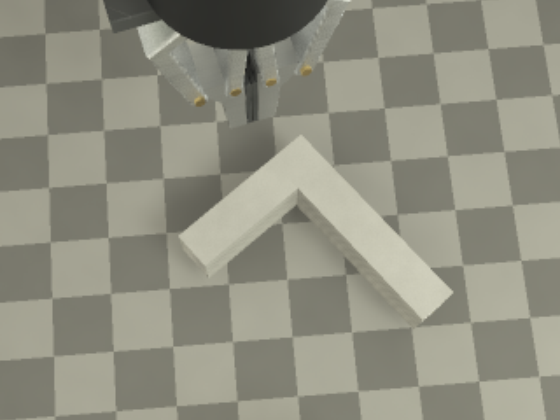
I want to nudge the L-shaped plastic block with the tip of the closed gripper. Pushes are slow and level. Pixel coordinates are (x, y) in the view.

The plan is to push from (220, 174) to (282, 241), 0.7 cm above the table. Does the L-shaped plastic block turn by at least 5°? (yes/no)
yes
